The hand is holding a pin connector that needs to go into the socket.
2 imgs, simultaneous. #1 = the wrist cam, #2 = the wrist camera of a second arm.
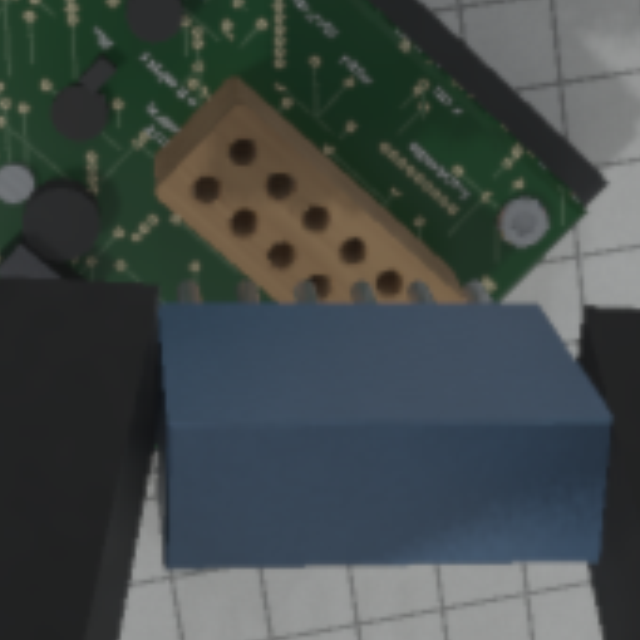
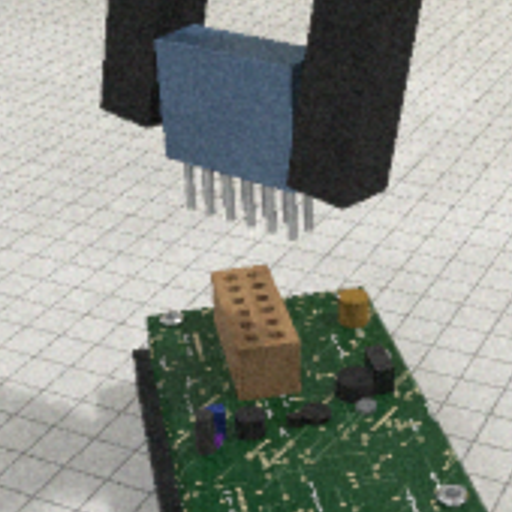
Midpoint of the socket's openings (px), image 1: (318, 254)
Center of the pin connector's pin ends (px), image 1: (331, 318)
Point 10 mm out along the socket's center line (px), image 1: (329, 287)
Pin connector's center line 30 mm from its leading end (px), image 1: (380, 463)
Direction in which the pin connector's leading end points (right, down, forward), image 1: [-0.13, -0.24, 0.96]
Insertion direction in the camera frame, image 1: [-0.12, -0.24, 0.96]
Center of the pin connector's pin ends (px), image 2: (249, 217)
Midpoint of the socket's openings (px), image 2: (252, 304)
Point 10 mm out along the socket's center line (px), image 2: (250, 261)
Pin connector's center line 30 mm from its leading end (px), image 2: (240, 71)
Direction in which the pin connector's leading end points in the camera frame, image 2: [0.03, 0.88, 0.47]
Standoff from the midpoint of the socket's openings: 21 mm
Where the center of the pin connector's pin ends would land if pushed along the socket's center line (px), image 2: (254, 307)
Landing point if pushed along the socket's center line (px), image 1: (308, 245)
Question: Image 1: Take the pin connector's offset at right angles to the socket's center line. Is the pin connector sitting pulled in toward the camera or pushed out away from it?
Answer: Pulled in toward the camera, 1 mm.
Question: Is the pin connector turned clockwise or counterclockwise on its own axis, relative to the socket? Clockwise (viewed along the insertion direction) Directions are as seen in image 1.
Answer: Counterclockwise
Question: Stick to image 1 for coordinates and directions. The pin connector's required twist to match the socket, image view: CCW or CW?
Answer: CW
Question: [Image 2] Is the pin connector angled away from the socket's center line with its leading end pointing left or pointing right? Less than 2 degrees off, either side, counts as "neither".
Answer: neither
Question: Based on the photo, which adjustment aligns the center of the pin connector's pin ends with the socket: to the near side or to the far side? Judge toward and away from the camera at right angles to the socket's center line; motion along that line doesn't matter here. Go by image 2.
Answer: Far side
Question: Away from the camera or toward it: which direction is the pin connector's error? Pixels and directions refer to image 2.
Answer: Toward the camera.
